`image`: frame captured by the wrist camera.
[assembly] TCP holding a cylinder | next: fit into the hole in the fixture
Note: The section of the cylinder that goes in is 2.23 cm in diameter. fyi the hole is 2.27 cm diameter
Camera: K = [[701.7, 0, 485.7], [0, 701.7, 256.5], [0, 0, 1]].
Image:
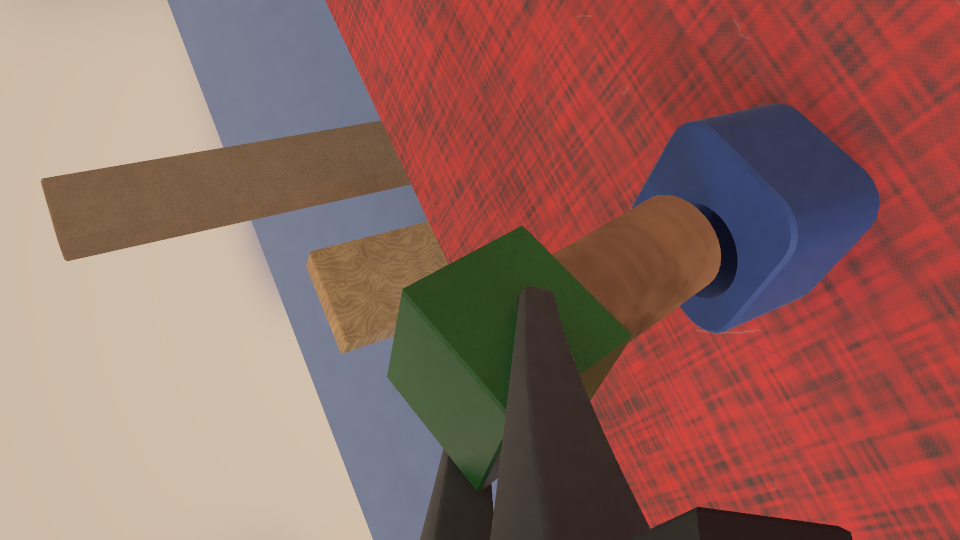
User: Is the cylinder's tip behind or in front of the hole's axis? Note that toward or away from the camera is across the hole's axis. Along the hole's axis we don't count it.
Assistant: in front

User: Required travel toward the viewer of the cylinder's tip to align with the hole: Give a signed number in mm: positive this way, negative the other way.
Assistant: -6.3

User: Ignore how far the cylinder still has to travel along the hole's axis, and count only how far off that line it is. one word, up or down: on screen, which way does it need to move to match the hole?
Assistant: down

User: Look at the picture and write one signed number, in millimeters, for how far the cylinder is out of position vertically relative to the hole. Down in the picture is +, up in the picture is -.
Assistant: -3.1 mm

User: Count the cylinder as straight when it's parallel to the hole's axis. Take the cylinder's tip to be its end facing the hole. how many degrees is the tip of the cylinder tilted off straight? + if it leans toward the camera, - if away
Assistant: -3°

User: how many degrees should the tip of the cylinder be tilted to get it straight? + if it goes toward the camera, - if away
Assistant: +3°

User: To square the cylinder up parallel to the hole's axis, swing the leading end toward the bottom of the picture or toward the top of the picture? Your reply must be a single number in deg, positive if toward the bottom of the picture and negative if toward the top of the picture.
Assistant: 10

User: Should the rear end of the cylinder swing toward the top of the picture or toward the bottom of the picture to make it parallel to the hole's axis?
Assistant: up
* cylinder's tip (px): (675, 243)
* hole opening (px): (696, 250)
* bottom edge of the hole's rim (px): (714, 297)
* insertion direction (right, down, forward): [0.84, -0.25, 0.48]
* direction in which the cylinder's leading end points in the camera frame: [0.75, -0.41, 0.53]
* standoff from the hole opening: 11.4 mm
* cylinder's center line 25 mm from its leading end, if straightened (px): (585, 273)
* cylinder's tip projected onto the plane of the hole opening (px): (711, 230)
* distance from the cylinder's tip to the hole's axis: 7.0 mm
